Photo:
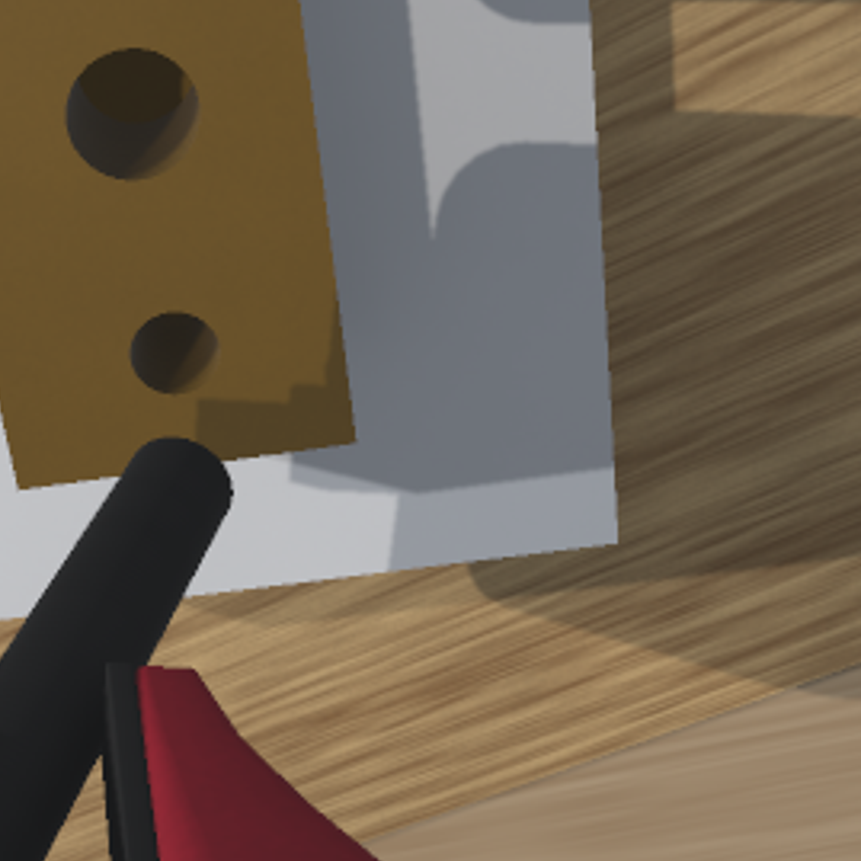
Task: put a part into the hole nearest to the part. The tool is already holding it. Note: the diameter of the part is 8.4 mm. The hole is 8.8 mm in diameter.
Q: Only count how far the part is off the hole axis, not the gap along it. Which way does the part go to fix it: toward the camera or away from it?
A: Away from the camera, 4 mm.
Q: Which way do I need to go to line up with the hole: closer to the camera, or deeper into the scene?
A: Deeper into the scene.
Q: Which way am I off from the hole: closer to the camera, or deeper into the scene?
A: Closer to the camera.
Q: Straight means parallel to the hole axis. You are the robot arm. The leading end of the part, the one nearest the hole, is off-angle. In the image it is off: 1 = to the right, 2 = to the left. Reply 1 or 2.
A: 1
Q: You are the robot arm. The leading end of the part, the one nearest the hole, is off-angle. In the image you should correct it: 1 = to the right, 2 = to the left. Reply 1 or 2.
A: 2
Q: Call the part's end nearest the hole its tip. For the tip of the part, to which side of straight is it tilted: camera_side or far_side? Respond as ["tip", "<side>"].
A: ["tip", "camera_side"]
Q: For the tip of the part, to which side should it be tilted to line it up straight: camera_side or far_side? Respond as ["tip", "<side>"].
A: ["tip", "far_side"]
